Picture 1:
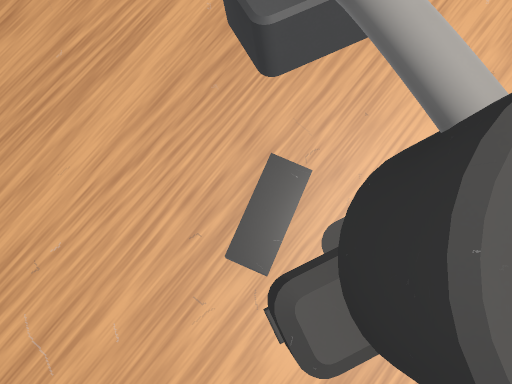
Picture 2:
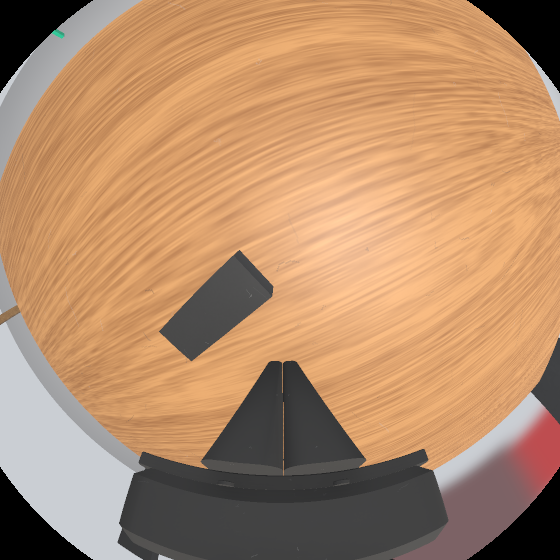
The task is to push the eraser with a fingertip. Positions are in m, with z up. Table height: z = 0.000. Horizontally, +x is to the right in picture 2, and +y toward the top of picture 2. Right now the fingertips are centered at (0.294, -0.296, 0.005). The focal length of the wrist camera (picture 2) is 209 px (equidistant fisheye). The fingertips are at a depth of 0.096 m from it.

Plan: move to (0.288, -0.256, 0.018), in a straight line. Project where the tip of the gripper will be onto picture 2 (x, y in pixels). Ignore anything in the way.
(265, 312)

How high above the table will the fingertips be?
0.018 m

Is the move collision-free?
Yes

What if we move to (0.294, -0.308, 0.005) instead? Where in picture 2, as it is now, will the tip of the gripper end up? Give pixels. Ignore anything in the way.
(282, 388)

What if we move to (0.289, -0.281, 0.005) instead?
(270, 348)

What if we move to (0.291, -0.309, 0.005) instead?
(276, 388)
